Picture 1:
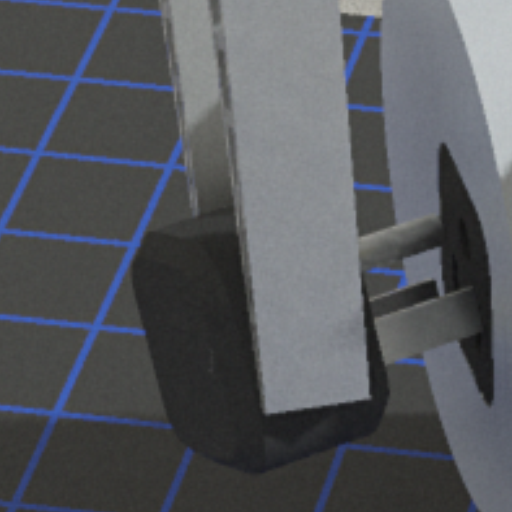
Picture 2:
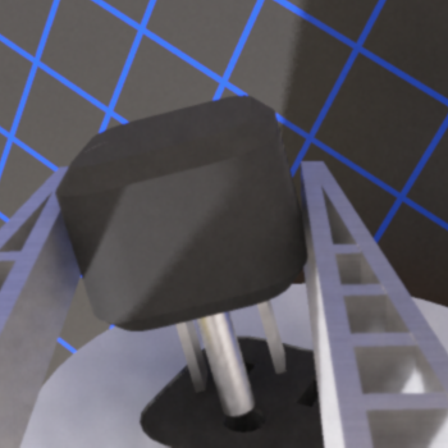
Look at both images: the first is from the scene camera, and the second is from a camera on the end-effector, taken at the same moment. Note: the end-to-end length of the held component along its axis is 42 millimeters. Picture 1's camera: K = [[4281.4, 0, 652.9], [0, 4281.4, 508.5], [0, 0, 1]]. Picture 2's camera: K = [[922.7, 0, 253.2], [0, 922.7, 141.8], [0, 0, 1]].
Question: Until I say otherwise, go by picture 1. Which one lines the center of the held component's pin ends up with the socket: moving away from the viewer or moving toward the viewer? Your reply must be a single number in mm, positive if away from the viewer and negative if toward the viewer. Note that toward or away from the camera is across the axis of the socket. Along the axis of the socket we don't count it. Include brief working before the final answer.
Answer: Picture 1: tip at [450, 268], socket at [465, 274]
Picture 2: tip at [241, 390], socket at [261, 398]
Let g be the gap along the axis, d the offset away from picture 1's camera, and s the offset downward in picture 1
s ≈ -1.2 mm
In picture 1 it looks 1.9 mm out along the axis: 0.98 g + 0.19 d = 1.9
In picture 2 it looks -3.0 mm across the axis (right is positive): 0.98 d - 0.19 s = -3.0
Solving: g = 2.6 mm, d = -3.3 mm
So: 3.3

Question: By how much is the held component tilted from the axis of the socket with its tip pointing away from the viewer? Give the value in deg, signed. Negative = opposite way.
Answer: 13

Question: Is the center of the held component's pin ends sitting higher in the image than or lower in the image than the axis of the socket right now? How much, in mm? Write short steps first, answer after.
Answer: Tip at [450, 268], socket at [465, 274]
Gap along the axis ≈ 2.6 mm
Pushed straight in, it lands at [468, 265]
Its miss has a component of 8.5 px toward the top of the picture
Scale that way ≈ 7.14 px/mm
Offset = 8.5 / 7.14 = 1.2 mm
So: 1.2 mm higher

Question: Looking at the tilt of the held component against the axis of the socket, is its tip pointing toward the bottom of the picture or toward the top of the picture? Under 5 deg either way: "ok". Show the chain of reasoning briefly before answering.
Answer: Tip at [450, 268]
30 mm back along its center line: [259, 333]
If it were straight, that would be at [240, 304]
The difference has a component of 31.8 px toward the bottom of the picture
At about 7.28 px/mm, that's 31.8 / 7.28 = 4.4 mm
Its back end leans asin(4.4 / 30) = 8° that way, so its tip points toward the top of the picture
So: up

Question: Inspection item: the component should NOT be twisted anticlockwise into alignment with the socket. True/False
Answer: True

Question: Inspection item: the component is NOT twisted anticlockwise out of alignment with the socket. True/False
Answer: False
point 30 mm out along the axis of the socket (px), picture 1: [256, 310]
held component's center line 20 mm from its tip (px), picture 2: [206, 268]
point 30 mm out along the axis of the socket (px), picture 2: [259, 217]
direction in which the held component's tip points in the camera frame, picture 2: [0.25, 0.95, 0.21]
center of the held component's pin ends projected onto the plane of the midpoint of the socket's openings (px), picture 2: [241, 405]

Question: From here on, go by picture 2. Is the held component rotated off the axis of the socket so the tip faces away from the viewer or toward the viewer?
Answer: toward

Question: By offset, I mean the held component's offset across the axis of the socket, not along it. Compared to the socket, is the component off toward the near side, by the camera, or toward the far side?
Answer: Toward the near side, 1.8 mm.

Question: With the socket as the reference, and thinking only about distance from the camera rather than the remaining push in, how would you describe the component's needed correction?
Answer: Further from the camera
